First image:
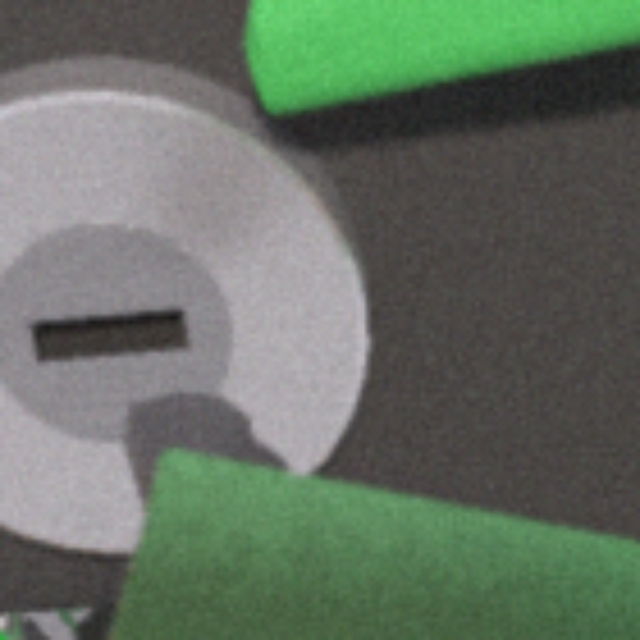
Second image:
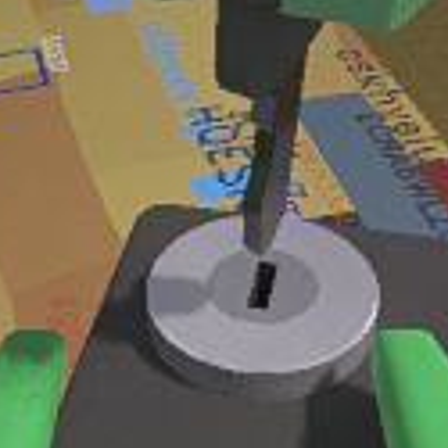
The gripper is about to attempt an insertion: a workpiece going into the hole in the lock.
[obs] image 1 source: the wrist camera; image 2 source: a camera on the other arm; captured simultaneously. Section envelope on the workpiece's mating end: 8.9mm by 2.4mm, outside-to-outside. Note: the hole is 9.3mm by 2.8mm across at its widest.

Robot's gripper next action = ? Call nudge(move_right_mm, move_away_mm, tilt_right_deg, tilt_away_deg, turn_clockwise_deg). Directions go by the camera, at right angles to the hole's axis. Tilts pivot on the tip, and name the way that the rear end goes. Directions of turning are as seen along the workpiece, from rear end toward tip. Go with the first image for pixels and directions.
nudge(-5.5, 1.6, -9, 7, -16)
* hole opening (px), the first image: x=110, y=335
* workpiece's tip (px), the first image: x=197, y=412
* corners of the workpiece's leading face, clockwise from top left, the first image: x=176, y=391, x=222, y=395, x=217, y=434, x=171, y=430
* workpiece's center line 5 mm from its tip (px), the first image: x=208, y=445
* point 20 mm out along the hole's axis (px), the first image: x=89, y=497
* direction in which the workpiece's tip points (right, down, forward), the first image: [-0.27, -0.46, 0.84]
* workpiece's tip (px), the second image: x=258, y=245
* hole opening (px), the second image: x=262, y=285
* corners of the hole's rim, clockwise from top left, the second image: x=258, y=261, x=278, y=263, x=267, y=310, x=246, y=307
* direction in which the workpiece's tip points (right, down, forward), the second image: [-0.04, 0.50, 0.87]
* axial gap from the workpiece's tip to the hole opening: 11.6 mm
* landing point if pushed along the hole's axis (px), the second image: x=257, y=314
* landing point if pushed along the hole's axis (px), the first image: x=203, y=322
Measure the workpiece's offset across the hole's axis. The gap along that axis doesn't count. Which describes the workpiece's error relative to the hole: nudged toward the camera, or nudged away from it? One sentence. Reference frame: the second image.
It's nudged toward the camera.
